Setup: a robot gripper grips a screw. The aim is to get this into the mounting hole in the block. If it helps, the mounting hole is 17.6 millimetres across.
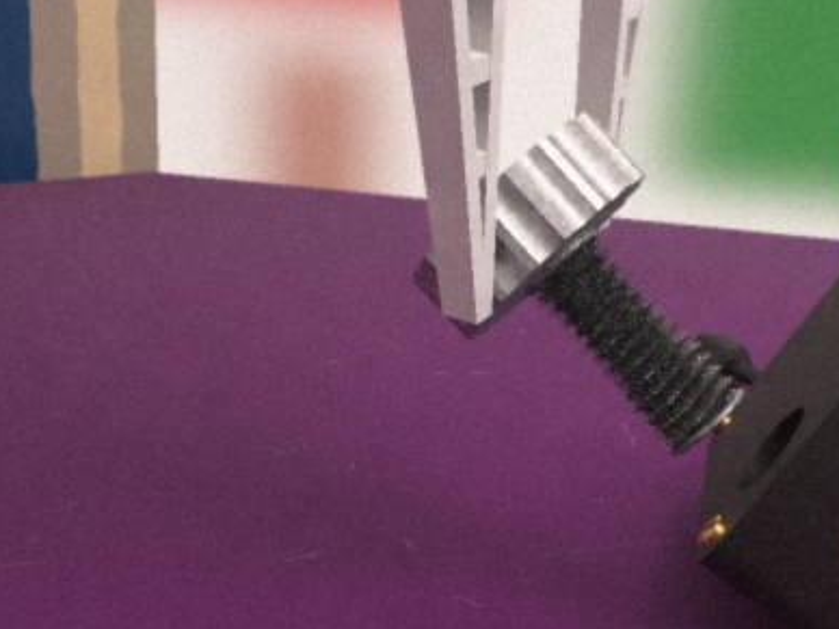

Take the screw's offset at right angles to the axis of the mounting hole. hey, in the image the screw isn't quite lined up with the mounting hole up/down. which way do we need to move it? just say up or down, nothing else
up
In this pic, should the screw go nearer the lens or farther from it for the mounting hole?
Farther
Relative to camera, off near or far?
Near
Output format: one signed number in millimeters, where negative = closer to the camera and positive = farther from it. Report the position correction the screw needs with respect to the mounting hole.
4.0
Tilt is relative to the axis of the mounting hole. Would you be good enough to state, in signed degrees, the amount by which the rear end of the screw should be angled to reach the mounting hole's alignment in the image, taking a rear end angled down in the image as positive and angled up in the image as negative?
+11°
